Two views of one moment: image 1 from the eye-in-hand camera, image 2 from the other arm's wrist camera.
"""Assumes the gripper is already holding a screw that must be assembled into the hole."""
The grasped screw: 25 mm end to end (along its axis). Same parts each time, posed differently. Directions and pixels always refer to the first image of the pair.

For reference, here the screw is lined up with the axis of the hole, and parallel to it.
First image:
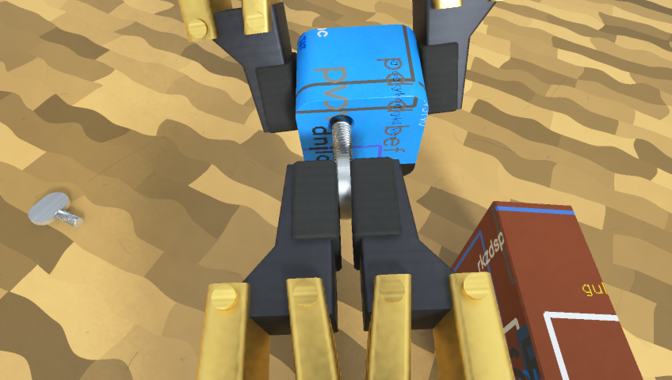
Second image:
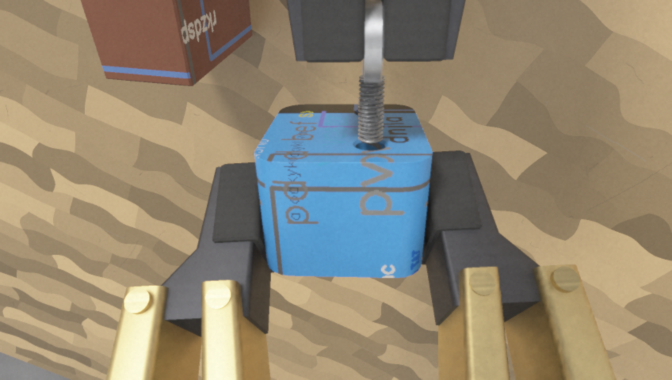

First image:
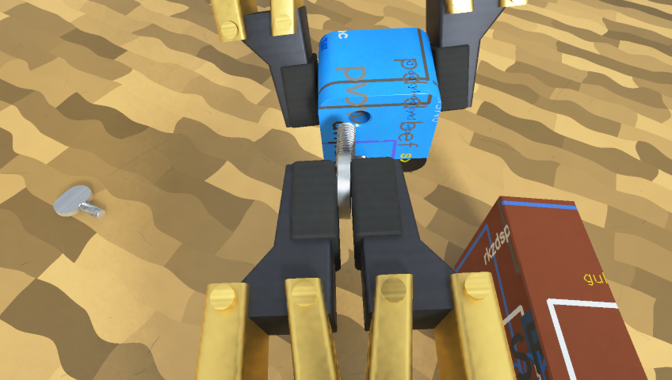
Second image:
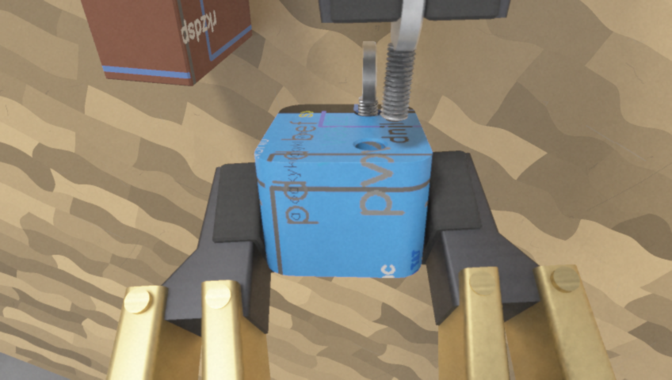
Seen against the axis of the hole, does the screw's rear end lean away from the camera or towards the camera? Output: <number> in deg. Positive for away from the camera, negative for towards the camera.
-2

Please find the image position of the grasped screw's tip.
(346, 128)

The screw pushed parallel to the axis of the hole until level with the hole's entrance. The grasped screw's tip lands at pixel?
(345, 106)

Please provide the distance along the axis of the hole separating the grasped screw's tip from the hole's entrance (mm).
7.3 mm

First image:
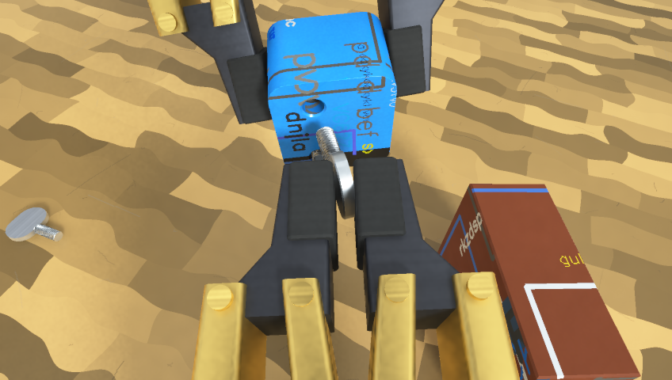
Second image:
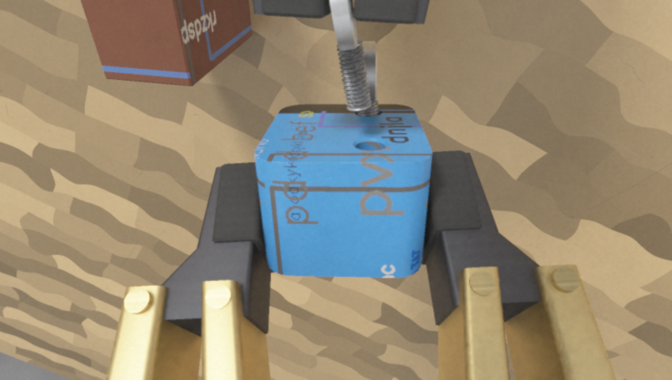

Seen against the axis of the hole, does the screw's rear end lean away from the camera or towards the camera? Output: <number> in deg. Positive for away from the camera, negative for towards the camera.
-5

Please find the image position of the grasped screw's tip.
(324, 132)

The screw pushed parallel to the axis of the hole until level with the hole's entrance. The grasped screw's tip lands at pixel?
(322, 113)

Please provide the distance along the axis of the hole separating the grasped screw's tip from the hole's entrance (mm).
6.9 mm
